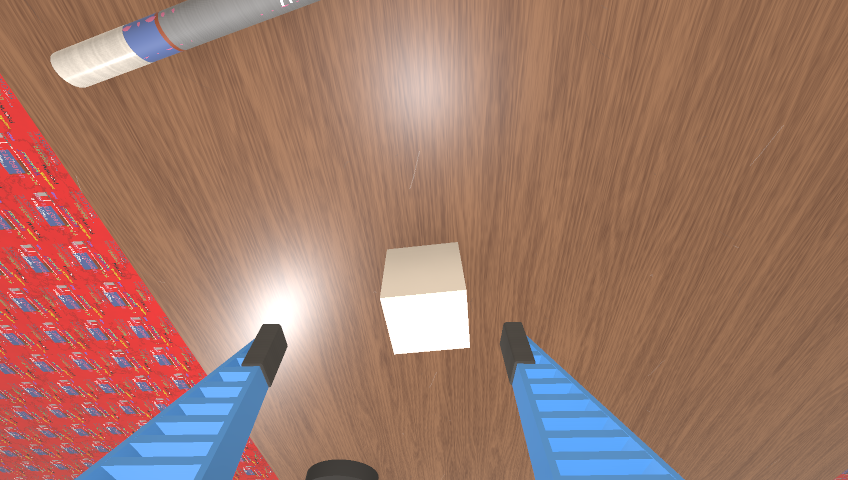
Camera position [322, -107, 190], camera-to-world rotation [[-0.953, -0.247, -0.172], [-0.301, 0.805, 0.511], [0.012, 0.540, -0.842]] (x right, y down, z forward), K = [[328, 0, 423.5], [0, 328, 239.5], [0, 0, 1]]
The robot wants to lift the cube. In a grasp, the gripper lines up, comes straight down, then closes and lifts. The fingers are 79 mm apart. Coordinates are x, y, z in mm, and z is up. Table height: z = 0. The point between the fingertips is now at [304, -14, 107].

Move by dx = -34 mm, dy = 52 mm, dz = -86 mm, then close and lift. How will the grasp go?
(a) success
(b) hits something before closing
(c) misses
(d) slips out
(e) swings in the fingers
a

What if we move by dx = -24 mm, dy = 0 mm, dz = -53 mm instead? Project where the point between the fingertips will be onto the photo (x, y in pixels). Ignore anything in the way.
[445, 262]

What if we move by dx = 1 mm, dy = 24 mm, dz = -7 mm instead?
[378, 358]

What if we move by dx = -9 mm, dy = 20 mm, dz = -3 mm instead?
[402, 364]

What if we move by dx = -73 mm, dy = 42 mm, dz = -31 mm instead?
[505, 367]

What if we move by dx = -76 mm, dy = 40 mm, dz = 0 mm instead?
[530, 422]

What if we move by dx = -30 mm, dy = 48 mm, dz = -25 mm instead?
[428, 368]

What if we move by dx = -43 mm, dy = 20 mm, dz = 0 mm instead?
[481, 386]

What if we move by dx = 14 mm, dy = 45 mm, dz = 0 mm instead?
[334, 397]
